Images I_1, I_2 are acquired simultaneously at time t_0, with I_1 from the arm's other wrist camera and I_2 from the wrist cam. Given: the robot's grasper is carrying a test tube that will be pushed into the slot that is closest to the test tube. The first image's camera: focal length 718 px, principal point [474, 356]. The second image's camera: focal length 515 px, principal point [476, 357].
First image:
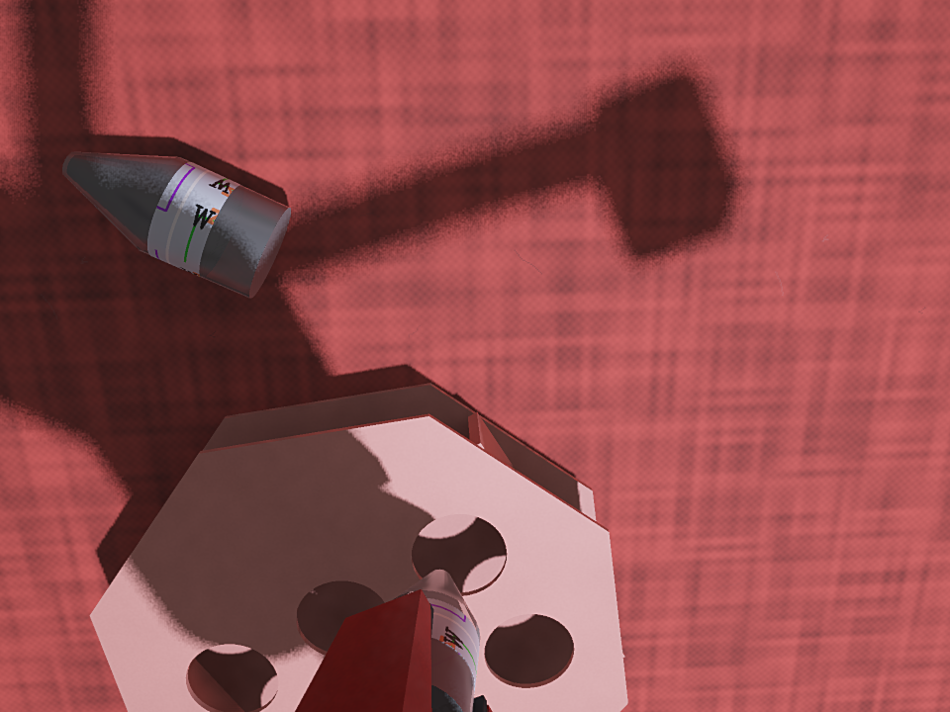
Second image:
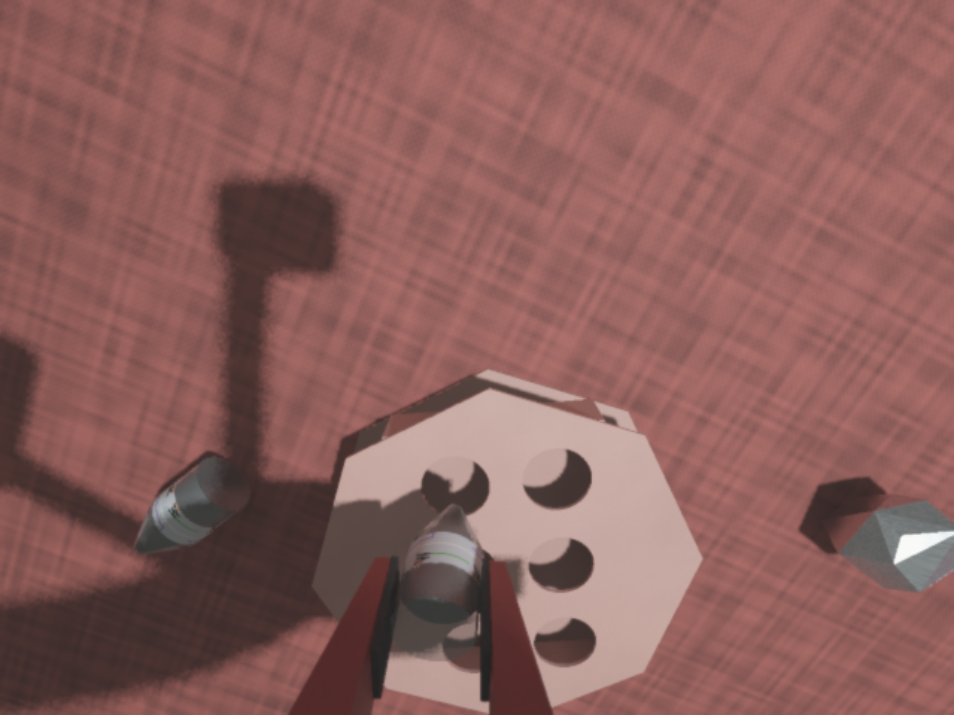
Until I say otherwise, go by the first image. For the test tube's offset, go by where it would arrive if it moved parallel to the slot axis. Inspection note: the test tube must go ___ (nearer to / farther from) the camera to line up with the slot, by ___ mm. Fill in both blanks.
Nearer to, 2.5 mm
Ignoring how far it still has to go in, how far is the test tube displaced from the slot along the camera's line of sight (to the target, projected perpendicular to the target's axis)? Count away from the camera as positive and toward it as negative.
+2.5 mm
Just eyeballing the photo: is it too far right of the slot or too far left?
It's too far left.
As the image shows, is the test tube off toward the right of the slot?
No
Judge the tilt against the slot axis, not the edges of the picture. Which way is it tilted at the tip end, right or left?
right
